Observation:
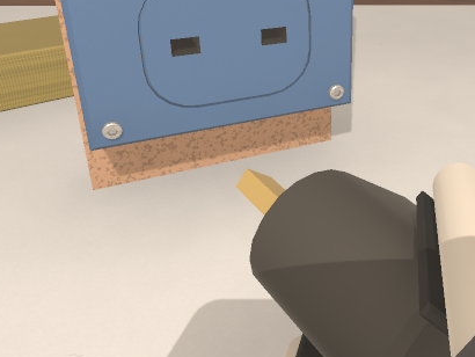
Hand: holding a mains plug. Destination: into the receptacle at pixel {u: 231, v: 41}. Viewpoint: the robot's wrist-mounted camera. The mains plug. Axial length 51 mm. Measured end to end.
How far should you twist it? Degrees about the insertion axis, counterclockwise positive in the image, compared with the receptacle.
+38

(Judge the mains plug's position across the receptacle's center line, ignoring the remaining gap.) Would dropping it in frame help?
No

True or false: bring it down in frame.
False

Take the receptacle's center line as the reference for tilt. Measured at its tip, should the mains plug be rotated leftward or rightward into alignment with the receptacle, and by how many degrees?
Rightward, 12°

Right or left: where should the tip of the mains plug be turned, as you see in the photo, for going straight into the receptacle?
right

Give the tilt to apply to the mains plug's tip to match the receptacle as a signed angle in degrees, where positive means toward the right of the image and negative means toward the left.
+12°
